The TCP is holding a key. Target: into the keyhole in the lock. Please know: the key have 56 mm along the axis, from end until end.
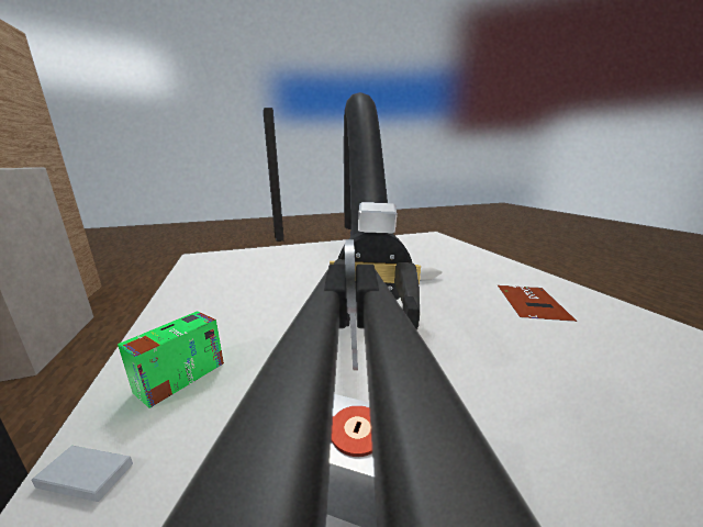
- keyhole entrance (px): [357, 427]
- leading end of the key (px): [355, 369]
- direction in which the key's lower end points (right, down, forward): [0.04, 0.95, 0.31]
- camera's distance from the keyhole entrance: 16.4 cm
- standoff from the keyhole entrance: 36 mm
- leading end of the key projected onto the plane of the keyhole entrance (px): [355, 432]

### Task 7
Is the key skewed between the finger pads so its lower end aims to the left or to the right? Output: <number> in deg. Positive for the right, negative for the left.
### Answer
3

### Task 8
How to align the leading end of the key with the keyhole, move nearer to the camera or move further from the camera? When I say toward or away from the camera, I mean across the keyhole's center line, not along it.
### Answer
further

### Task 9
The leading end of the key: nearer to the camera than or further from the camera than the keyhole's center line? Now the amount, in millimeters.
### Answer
nearer, 3 mm

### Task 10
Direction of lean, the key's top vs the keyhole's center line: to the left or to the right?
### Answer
left

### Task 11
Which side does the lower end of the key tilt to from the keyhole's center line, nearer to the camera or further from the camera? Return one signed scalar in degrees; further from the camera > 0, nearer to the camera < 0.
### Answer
-1

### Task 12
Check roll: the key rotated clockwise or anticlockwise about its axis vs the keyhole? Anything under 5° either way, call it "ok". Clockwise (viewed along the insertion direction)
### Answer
anticlockwise

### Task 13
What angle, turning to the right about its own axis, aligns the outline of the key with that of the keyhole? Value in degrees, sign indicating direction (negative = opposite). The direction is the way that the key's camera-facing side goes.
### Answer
-18
